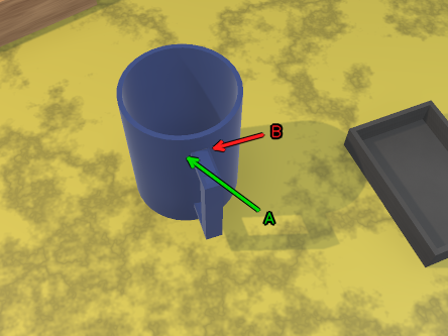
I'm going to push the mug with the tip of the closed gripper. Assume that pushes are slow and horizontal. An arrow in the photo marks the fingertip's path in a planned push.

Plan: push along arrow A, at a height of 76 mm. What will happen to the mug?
It slides, and turns clockwise by about 20° (seen from above).
